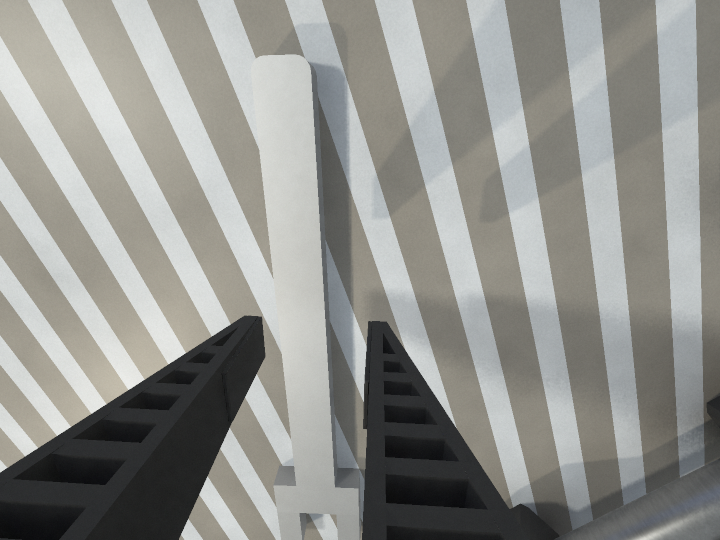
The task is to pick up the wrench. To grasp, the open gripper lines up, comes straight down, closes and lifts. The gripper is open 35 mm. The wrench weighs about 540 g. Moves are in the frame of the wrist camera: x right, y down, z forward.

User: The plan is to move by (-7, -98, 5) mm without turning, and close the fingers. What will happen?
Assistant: It swings in the fingers, since they grip too far from its center of mass.

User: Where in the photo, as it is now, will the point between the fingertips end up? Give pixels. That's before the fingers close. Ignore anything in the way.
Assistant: (296, 56)
